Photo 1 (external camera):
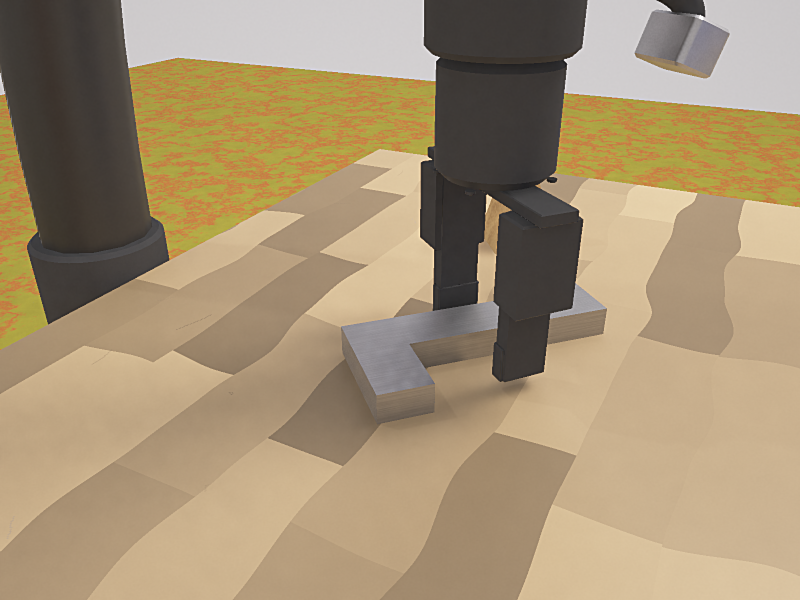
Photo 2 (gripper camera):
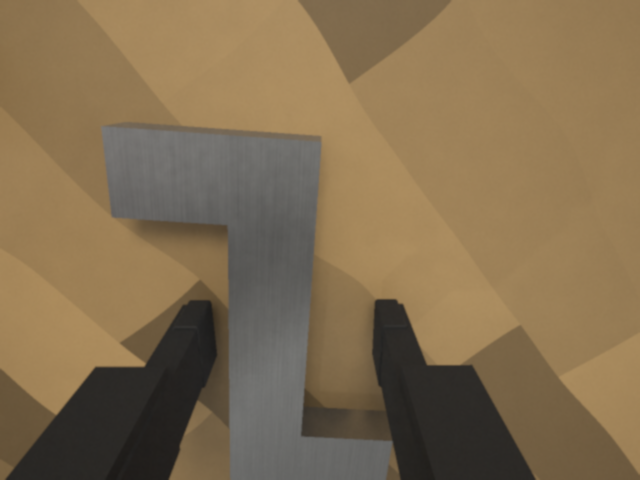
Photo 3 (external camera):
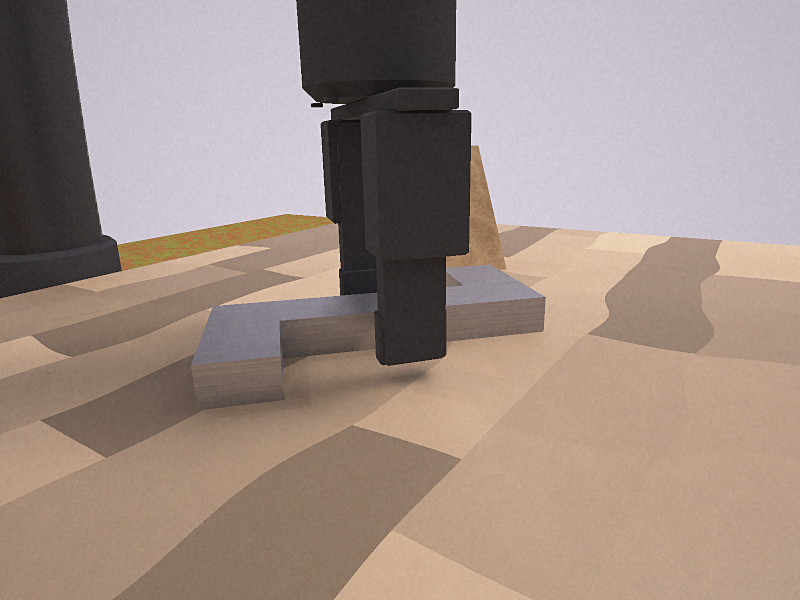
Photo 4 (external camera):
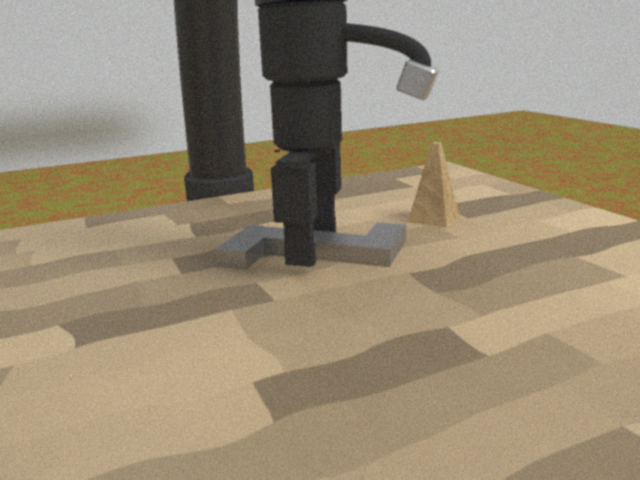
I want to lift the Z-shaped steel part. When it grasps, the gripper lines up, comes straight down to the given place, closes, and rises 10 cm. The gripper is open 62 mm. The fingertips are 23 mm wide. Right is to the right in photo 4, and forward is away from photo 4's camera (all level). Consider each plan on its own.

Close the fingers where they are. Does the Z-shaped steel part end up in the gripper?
Yes

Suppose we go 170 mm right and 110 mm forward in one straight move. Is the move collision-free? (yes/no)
no

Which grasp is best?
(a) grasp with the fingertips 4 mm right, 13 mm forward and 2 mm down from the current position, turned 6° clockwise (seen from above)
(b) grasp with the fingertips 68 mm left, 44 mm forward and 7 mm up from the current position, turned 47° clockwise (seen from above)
(a)

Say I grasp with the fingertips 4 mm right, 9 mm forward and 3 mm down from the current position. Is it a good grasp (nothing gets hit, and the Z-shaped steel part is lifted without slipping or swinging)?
Yes.

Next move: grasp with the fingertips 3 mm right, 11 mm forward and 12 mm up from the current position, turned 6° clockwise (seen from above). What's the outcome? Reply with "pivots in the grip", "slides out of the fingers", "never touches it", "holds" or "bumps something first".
never touches it

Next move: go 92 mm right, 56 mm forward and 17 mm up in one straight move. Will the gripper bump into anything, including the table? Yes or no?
Yes

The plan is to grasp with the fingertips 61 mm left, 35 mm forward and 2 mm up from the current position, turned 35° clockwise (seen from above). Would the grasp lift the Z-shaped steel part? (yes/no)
no

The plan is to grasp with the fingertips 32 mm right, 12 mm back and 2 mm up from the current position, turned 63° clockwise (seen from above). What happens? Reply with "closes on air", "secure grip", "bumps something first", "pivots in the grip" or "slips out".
bumps something first

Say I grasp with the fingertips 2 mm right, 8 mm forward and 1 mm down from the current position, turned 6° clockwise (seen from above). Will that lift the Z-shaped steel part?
Yes.

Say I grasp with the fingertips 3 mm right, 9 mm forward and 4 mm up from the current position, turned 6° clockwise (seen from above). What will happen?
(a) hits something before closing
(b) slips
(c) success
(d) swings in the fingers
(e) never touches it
c

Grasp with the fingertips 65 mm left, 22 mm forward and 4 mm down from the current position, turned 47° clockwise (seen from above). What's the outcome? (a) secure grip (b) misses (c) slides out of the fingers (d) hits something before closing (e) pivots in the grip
d

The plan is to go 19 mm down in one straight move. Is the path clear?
No
